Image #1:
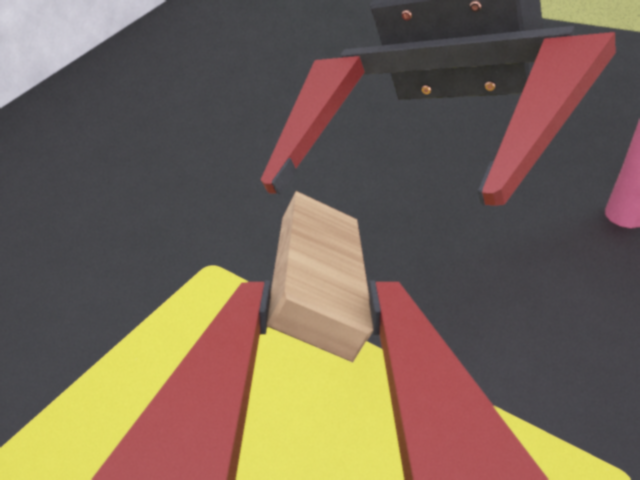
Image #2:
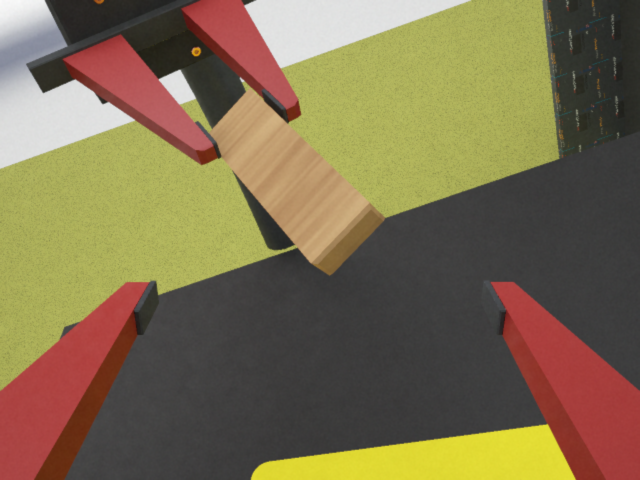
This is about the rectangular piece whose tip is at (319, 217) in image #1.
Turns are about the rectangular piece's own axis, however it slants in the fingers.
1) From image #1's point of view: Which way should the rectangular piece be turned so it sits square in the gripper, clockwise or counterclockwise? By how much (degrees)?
26 degrees counterclockwise

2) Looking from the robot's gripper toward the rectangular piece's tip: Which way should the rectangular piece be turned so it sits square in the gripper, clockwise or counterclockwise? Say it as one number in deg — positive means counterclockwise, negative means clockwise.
26
